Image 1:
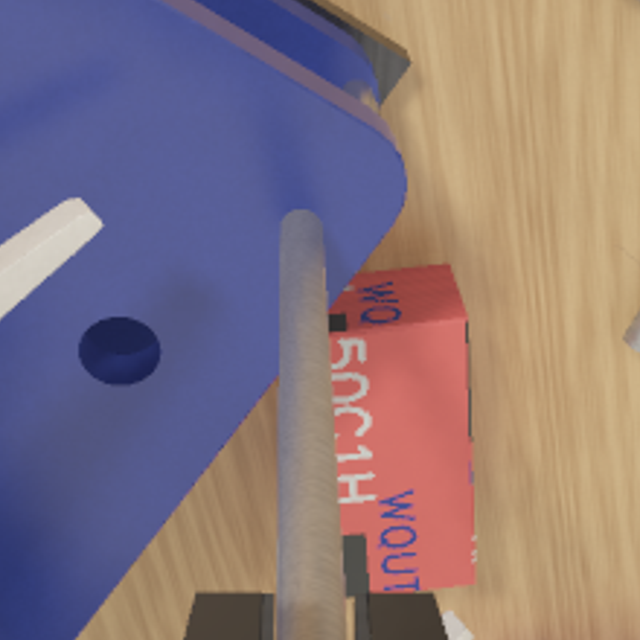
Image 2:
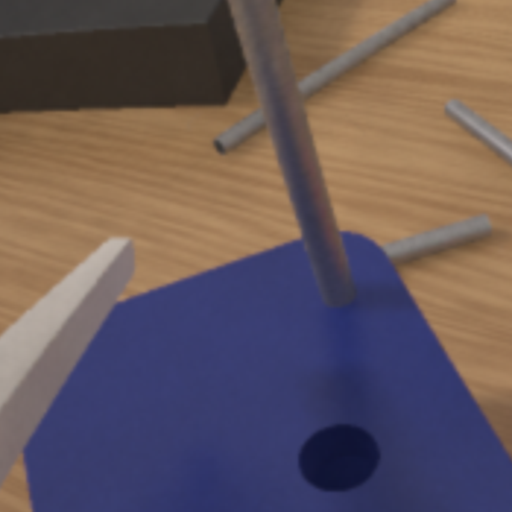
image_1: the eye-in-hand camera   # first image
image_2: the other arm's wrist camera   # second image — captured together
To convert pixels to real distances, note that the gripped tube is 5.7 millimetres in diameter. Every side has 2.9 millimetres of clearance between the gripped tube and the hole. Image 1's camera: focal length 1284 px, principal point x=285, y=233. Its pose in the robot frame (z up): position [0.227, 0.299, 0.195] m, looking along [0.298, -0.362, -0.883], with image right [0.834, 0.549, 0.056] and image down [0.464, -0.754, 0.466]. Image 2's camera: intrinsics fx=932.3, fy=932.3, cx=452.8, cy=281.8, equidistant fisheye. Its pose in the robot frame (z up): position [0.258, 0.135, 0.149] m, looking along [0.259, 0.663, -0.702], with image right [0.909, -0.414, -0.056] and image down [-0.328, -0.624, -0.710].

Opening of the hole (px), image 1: x=119, y=351
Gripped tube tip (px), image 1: x=301, y=228
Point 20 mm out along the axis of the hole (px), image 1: x=110, y=439
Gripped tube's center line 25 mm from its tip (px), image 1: x=303, y=320
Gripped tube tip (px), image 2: x=339, y=294
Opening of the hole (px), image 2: x=338, y=457
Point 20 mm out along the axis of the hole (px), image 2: x=314, y=363
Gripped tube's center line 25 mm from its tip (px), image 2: x=302, y=174
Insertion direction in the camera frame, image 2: [0.06, 0.71, 0.70]
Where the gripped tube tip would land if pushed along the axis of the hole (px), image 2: x=339, y=295
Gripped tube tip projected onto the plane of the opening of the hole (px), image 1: x=301, y=227
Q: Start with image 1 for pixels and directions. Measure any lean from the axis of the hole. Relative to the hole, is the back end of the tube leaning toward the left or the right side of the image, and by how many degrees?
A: Toward the left side, 3 degrees
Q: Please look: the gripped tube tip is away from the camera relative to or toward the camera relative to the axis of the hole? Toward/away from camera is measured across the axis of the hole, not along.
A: Toward
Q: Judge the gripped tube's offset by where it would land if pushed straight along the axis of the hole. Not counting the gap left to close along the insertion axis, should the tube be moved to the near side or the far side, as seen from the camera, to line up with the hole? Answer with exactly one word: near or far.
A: far
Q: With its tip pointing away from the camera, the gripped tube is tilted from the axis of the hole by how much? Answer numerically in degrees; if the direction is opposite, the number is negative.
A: 3
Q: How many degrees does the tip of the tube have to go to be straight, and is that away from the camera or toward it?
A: 3°, toward the camera
